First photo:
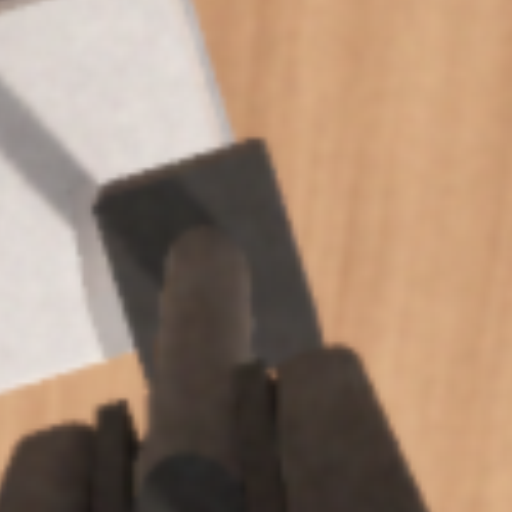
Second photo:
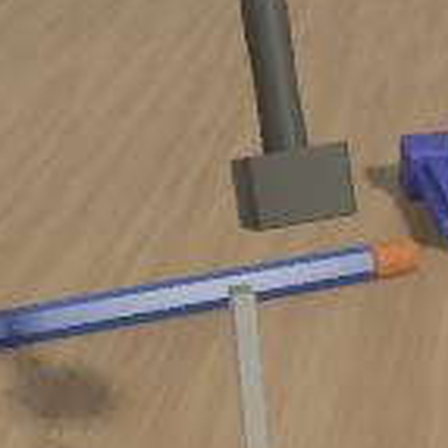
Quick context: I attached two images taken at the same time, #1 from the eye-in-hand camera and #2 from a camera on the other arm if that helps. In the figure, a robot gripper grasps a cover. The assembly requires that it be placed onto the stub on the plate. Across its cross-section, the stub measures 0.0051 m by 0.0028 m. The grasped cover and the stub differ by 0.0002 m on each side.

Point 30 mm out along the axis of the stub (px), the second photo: [219, 47]
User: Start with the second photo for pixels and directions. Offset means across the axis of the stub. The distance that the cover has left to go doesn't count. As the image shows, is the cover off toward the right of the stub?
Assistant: Yes
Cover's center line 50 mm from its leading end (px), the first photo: [202, 387]
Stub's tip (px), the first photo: [111, 324]
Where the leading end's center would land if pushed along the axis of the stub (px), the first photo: [202, 233]
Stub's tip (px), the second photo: [240, 289]
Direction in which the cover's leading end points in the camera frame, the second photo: [0.17, 0.97, 0.16]
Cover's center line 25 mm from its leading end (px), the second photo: [266, 24]
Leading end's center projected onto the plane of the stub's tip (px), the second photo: [300, 273]
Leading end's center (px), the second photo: [296, 221]
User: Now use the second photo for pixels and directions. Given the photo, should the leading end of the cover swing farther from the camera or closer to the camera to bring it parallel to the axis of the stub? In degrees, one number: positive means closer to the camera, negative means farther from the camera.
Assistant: -8
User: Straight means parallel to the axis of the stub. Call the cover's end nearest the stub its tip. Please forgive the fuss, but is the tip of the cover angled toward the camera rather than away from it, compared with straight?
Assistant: Yes
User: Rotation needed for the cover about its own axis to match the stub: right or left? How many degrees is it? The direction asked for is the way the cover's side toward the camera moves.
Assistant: 0°
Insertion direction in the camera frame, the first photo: [-0.05, -0.27, 0.96]
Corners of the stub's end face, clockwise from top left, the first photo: [84, 299], [118, 288], [138, 349], [103, 360]
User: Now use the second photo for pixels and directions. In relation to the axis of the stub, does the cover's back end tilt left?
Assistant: Yes
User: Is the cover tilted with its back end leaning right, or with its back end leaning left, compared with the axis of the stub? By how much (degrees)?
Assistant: Left, 4°
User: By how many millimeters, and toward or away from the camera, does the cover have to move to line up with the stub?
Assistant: 6.1 mm toward the camera.
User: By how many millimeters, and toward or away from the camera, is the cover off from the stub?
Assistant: 6.1 mm away from the camera.
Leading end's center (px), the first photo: [209, 258]
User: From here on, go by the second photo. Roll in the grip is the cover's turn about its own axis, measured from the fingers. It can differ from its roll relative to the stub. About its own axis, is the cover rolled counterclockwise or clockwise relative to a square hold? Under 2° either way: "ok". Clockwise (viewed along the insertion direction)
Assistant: ok
